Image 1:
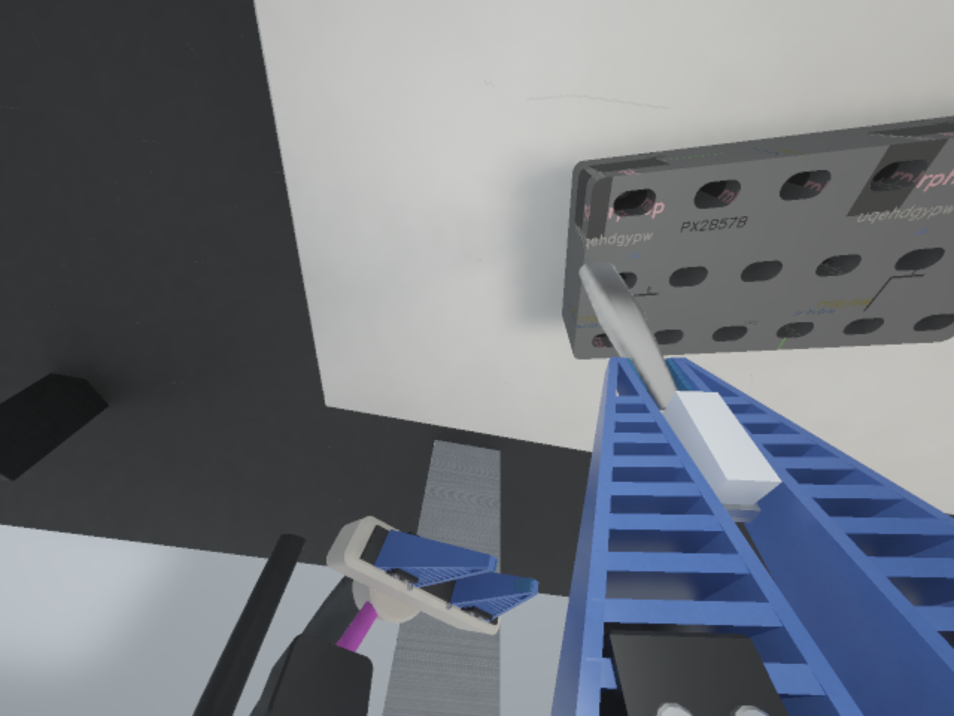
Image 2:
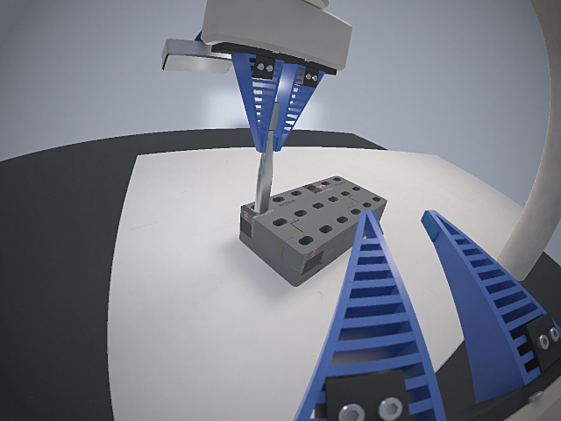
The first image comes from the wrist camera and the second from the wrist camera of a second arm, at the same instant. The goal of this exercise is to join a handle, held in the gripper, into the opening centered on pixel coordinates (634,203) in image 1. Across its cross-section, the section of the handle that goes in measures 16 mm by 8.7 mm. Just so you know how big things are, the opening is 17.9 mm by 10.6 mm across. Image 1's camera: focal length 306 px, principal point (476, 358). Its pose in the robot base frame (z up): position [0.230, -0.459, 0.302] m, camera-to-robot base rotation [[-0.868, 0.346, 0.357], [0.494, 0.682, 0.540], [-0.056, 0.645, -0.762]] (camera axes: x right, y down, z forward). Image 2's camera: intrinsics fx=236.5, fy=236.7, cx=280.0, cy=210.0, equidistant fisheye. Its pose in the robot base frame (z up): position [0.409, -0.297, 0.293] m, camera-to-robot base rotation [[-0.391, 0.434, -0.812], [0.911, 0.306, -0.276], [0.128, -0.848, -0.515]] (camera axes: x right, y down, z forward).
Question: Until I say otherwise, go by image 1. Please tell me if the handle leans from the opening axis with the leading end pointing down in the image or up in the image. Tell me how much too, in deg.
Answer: up, 0.5 degrees

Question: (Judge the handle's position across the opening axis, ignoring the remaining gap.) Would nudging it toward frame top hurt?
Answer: No

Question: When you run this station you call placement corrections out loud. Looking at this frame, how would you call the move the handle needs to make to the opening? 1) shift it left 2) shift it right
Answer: 2

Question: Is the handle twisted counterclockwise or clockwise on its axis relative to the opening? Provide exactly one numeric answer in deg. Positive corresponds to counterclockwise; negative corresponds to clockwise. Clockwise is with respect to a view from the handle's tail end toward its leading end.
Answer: -5.3

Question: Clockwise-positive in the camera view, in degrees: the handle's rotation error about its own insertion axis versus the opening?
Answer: 5.3°

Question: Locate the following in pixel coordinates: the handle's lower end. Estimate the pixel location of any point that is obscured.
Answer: (594, 267)

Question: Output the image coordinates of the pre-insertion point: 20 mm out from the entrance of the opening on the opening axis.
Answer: (651, 216)

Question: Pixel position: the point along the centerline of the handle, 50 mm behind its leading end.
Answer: (627, 329)

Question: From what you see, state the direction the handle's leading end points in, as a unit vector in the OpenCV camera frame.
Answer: [0.06, -0.65, 0.76]

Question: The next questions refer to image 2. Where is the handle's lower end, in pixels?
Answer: (261, 212)

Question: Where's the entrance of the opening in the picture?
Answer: (257, 206)

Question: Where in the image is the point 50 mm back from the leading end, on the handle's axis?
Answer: (265, 168)

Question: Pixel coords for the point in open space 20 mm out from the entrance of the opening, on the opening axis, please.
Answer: (259, 191)

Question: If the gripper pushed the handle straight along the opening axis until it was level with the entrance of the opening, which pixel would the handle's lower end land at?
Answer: (260, 220)

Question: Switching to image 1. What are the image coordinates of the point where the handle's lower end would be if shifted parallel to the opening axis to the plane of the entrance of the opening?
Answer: (590, 259)
